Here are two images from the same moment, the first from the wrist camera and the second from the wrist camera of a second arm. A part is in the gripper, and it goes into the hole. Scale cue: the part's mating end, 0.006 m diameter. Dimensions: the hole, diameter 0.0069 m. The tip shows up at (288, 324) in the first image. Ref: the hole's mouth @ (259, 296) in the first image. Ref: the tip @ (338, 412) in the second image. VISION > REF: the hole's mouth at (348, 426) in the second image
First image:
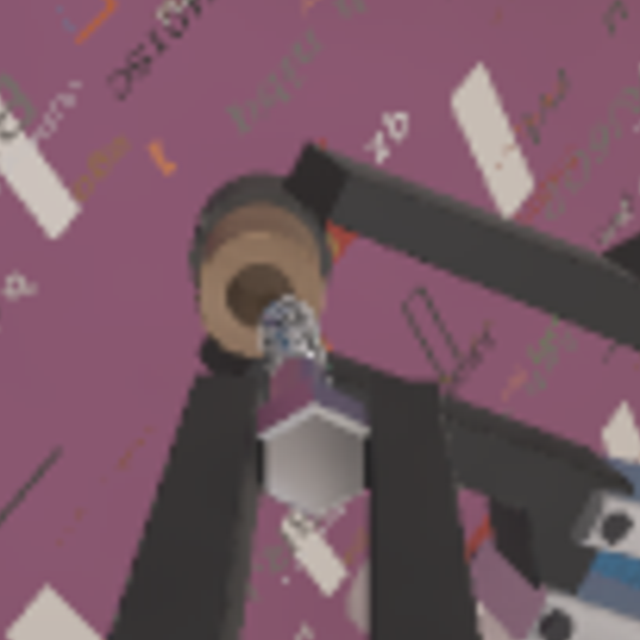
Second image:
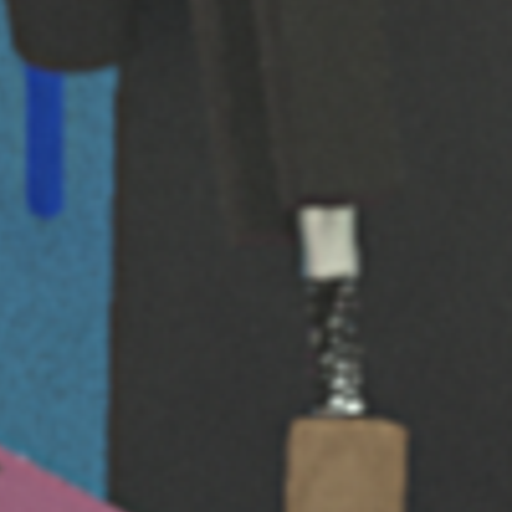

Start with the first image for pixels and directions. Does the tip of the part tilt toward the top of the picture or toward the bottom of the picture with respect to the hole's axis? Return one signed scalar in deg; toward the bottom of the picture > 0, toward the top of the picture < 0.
-9

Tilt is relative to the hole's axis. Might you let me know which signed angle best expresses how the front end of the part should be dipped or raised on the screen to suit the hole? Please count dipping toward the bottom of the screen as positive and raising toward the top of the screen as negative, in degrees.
+9°

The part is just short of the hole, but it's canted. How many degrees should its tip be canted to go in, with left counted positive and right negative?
-4°

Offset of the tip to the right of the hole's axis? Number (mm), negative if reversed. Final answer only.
2.8

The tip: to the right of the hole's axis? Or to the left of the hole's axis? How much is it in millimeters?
Right, 2.8 mm

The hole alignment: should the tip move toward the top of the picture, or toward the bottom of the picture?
Up

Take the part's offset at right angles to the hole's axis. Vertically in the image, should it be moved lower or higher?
Higher
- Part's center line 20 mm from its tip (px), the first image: (304, 409)
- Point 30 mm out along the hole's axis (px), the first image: (257, 371)
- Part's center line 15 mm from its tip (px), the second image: (329, 276)
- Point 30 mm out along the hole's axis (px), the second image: (362, 166)
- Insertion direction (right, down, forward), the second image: [-0.05, 0.99, -0.12]
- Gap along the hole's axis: 1.0 mm
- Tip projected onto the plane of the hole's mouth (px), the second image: (338, 422)
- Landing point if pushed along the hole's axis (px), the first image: (288, 322)

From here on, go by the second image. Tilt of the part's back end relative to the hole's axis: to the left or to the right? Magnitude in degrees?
Left, 7°

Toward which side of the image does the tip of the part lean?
Right
